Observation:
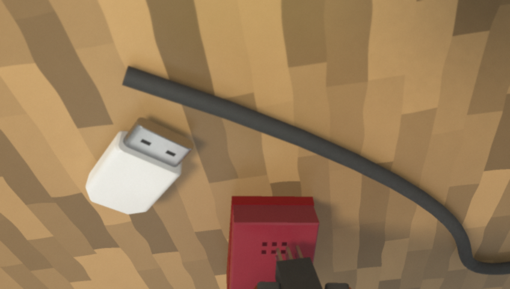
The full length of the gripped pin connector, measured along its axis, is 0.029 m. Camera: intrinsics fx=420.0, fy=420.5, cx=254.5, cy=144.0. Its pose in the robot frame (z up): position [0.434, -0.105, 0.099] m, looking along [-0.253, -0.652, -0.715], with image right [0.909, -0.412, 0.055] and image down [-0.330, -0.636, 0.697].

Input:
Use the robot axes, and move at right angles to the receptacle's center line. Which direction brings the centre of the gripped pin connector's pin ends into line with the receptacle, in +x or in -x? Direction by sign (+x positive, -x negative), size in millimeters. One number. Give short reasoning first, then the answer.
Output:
Move right ≈ -4.1 mm, along [0.96, -0.27, -0.08]
Move away from the camera ≈ 0.6 mm, along [-0.24, -0.92, 0.31]
x: -4.1 × 0.96 + 0.6 × -0.24 = -4.1 mm
Answer: -4.1
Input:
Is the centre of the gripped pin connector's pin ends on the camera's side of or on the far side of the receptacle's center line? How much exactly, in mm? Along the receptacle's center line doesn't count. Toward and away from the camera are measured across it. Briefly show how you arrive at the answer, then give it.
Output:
Tip at [286, 251], receptacle at [274, 248]
Gap along the axis ≈ 3.5 mm
Pushed straight in, it lands at [285, 244]
Its miss has a component of 1.3 px towards the camera
Scale that way ≈ 2.22 px/mm
Offset = 1.3 / 2.22 = 0.6 mm
Answer: 0.6 mm to the camera's side
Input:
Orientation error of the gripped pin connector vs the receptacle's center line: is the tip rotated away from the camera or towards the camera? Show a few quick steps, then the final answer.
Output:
Tip at [286, 251]
10 mm back along its center line: [294, 273]
If it were straight, that would be at [291, 271]
The difference has a component of 2.7 px away from the camera
At about 2.33 px/mm, that's 2.7 / 2.33 = 1.2 mm
Its rear end leans asin(1.2 / 10) = 7° that way, so its tip points towards the camera
Answer: towards
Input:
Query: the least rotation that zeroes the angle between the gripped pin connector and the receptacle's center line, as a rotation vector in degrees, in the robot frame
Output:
[-8, -3, 2]
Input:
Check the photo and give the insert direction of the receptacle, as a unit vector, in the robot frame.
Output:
[-0.16, -0.28, -0.95]
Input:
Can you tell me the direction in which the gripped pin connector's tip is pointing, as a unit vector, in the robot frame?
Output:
[-0.21, -0.15, -0.97]
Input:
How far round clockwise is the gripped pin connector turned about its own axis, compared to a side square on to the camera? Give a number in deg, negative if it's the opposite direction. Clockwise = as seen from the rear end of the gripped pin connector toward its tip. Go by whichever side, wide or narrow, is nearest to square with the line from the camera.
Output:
17
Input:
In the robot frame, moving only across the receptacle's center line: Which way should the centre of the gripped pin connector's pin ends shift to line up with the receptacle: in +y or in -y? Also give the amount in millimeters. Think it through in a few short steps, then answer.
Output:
Move right ≈ -4.1 mm, along [0.96, -0.27, -0.08]
Move away from the camera ≈ 0.6 mm, along [-0.24, -0.92, 0.31]
y: -4.1 × -0.27 + 0.6 × -0.92 = 0.6 mm
Answer: 0.6 mm +y
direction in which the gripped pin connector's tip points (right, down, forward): [-0.18, -0.51, 0.84]
